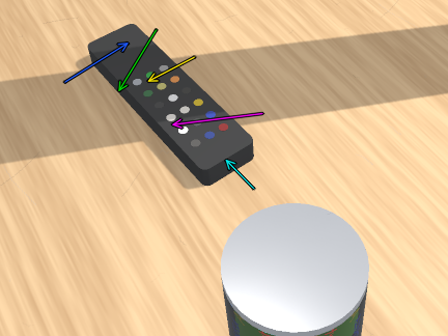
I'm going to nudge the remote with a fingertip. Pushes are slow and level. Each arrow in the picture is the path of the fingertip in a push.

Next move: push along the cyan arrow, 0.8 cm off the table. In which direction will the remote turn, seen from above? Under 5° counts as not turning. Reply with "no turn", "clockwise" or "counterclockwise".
no turn
